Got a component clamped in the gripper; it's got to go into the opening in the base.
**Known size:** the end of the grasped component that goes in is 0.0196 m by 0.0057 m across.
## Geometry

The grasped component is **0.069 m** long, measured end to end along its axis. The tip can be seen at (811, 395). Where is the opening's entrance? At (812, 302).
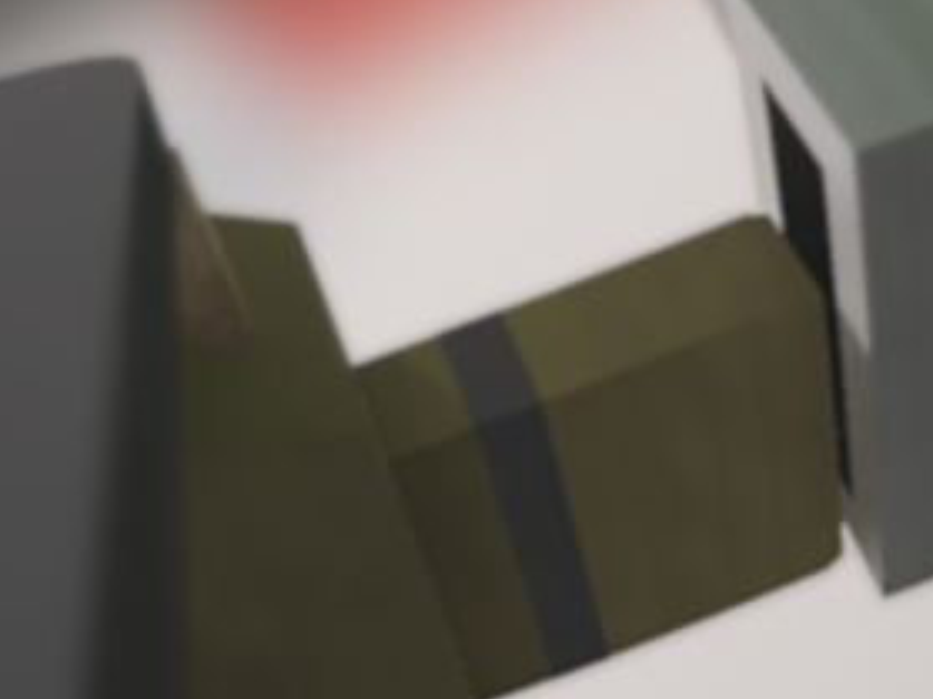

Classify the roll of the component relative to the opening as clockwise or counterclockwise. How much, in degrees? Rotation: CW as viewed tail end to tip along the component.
clockwise, 1.8°
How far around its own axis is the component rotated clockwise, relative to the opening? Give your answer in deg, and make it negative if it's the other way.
1.8
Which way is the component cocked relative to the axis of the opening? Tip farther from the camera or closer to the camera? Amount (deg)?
farther, 1.2°
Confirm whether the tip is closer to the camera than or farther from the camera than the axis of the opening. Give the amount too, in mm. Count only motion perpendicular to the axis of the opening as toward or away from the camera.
farther, 5.1 mm
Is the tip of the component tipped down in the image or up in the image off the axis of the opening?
up
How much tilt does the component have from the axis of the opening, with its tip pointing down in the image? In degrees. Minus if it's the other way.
-2.3
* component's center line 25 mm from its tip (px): (297, 592)
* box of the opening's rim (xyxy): [760, 74, 853, 503]
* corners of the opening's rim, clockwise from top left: (760, 74), (824, 168), (853, 503), (802, 407)
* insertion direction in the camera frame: [0.95, -0.32, -0.07]
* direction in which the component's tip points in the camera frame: [0.94, -0.35, -0.04]
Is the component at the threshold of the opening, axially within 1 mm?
yes
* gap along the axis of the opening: 0.4 mm
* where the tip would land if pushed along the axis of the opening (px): (818, 392)
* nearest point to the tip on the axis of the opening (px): (805, 305)
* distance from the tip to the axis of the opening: 6.4 mm
